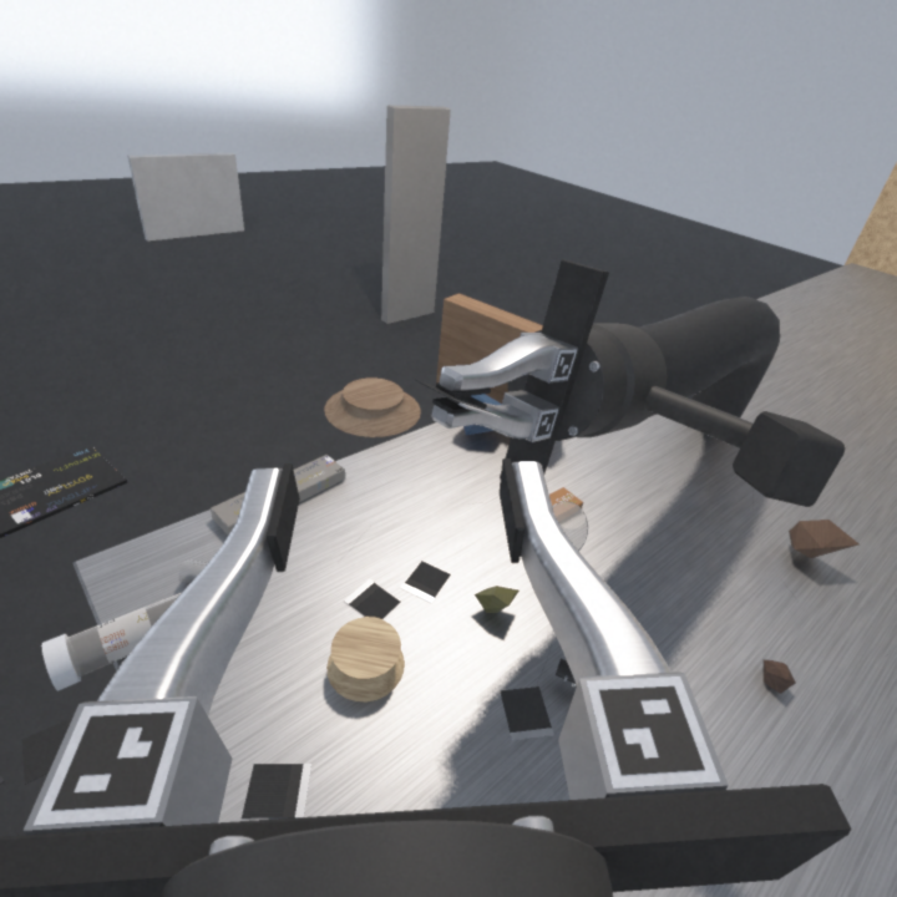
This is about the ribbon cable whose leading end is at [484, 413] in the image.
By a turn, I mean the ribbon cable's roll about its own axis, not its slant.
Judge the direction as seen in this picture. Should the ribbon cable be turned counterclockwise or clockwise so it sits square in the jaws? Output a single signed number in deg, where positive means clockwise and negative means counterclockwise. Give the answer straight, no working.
-17

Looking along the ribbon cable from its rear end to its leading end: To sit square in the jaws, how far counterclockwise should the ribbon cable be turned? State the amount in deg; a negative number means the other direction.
-17

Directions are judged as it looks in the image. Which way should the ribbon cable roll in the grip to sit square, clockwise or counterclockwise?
counterclockwise

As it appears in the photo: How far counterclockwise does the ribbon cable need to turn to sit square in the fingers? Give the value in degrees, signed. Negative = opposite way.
17
